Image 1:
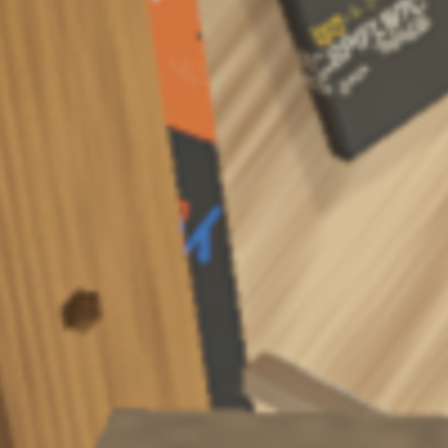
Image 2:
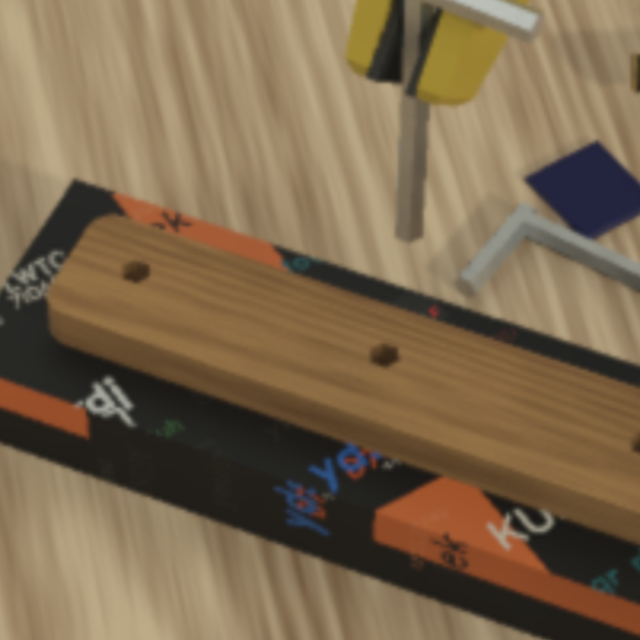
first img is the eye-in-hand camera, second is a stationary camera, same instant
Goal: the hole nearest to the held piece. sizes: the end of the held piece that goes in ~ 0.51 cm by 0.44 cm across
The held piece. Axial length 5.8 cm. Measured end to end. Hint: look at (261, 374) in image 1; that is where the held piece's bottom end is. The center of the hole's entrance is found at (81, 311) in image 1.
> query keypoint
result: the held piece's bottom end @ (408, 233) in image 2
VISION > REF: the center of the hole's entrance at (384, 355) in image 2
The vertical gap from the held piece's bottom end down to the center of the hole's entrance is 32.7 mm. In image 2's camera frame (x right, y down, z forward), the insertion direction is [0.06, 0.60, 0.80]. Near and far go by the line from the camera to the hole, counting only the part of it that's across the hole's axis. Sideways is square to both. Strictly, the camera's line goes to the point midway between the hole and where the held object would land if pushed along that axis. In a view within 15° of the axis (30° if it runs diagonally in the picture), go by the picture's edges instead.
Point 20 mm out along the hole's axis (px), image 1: (189, 369)
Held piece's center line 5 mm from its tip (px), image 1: (292, 390)
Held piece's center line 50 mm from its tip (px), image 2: (419, 7)
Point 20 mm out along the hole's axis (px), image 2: (386, 277)
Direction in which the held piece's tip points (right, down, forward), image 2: [0.05, 0.60, 0.80]
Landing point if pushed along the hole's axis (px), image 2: (404, 362)
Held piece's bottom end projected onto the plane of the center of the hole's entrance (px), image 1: (75, 279)
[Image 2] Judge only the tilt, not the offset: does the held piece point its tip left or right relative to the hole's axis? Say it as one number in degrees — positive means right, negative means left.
-1
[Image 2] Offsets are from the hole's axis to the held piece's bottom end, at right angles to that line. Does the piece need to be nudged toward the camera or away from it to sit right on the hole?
Away from it
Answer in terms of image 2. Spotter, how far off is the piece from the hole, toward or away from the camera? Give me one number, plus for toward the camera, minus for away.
+1 mm
